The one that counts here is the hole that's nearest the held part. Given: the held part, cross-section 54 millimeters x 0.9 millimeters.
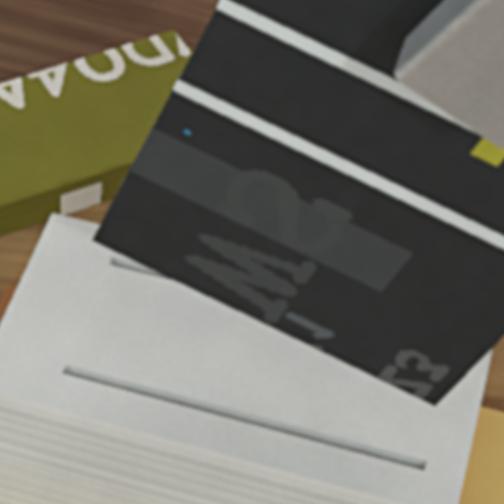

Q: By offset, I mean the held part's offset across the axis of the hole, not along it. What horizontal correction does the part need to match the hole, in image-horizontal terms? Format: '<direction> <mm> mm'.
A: left 1.4 mm
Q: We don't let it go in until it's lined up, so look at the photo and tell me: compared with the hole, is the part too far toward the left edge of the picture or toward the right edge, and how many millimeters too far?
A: Toward the right edge, 1.4 mm
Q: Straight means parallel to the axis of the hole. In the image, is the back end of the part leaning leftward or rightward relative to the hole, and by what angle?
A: Rightward, 17°
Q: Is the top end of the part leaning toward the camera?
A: Yes
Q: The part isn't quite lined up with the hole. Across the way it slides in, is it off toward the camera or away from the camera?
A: away
